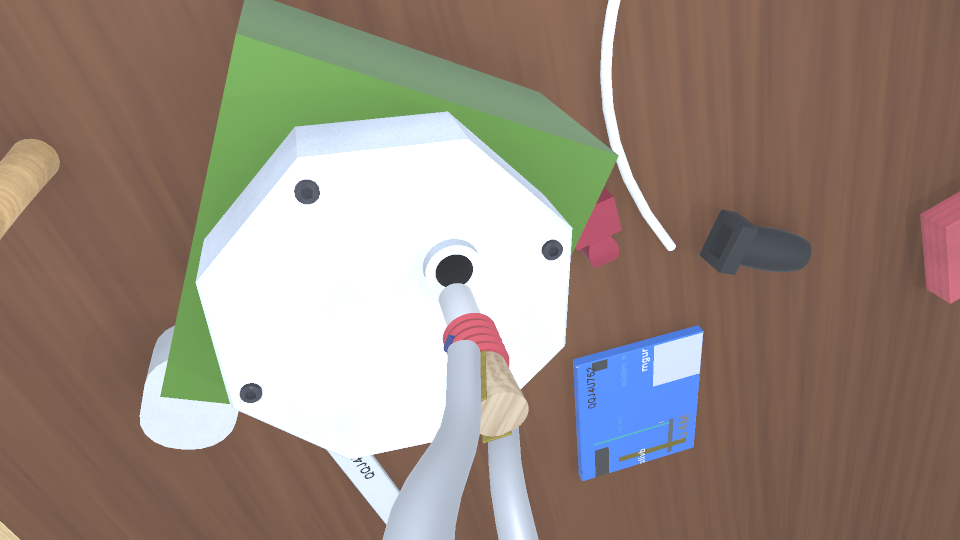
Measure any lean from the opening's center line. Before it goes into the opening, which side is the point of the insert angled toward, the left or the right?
It's angled toward the right.
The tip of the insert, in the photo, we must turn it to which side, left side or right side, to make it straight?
left
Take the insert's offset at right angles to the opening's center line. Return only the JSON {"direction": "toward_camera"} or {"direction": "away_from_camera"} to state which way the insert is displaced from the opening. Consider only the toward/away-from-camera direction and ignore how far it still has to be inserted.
{"direction": "away_from_camera"}
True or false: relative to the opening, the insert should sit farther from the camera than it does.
False
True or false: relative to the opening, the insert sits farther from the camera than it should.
True
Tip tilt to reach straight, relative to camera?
2° away from the camera.
